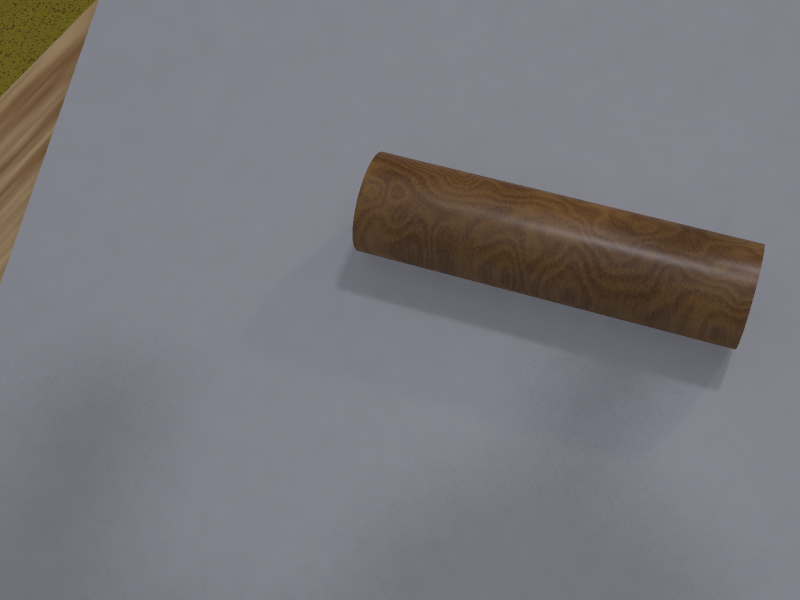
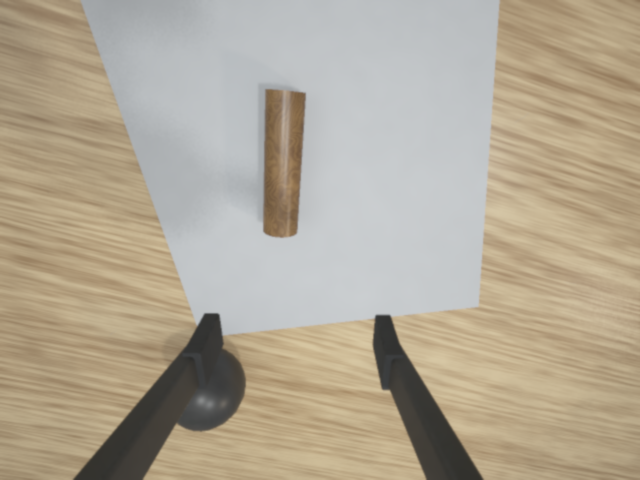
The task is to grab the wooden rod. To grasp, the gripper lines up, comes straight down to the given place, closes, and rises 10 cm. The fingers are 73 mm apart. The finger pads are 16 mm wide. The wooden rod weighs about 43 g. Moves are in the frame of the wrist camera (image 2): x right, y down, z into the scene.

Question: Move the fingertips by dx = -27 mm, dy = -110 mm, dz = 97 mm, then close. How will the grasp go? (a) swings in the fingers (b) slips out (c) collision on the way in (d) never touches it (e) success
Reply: e
